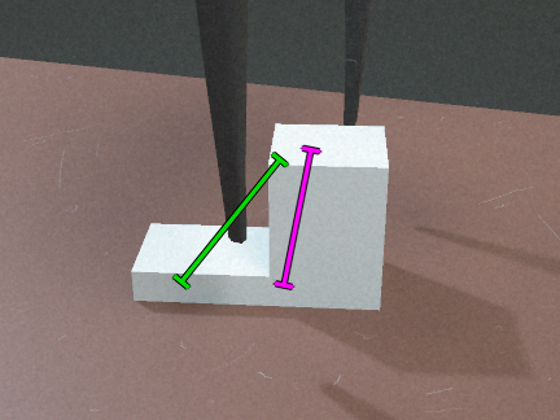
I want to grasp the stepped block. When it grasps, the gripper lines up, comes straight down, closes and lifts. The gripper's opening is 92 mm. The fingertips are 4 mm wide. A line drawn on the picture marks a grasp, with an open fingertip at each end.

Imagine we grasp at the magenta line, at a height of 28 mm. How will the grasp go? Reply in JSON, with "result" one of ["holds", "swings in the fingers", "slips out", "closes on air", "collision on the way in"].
{"result": "holds"}
